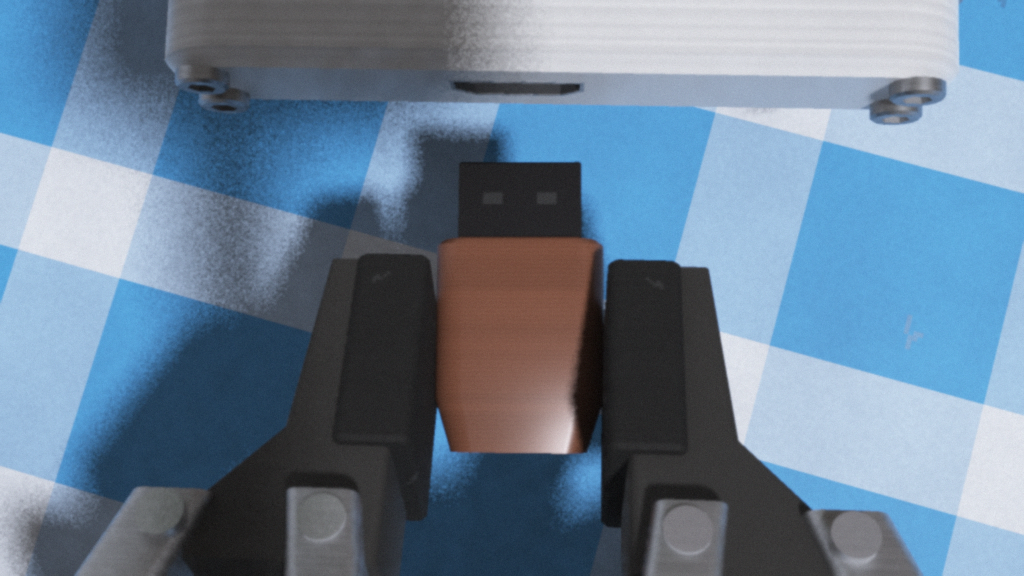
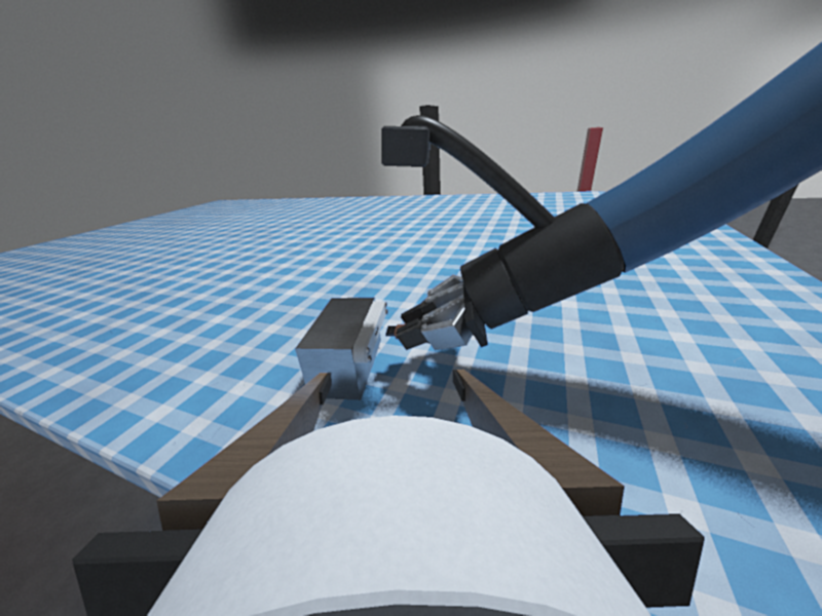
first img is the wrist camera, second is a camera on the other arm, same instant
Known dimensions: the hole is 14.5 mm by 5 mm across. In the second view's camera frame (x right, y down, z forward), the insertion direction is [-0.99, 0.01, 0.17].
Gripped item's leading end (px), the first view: x=520, y=165
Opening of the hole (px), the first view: x=517, y=88
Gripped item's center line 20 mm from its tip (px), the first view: x=519, y=337
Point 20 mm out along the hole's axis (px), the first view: x=512, y=258
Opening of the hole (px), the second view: x=376, y=331
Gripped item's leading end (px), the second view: x=386, y=331
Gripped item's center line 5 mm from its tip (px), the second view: x=391, y=331
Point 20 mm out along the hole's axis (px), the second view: x=398, y=331
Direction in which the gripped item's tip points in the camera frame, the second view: [-0.99, 0.02, 0.15]
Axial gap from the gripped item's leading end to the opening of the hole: 9 mm
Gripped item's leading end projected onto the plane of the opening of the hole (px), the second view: x=377, y=331
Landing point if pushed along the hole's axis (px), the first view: x=523, y=90
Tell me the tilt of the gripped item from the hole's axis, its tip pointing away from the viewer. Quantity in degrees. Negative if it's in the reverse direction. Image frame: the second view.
-1
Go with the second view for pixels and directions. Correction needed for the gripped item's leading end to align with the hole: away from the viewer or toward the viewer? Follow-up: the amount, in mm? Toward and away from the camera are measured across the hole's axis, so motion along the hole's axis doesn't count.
1 mm toward
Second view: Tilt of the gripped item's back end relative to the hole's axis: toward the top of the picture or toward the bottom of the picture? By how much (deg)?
1 deg up
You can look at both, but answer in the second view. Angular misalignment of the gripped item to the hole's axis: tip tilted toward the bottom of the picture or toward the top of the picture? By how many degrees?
1 deg down
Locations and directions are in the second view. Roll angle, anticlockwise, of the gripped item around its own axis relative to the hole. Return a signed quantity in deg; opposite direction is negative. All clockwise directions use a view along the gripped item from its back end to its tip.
0
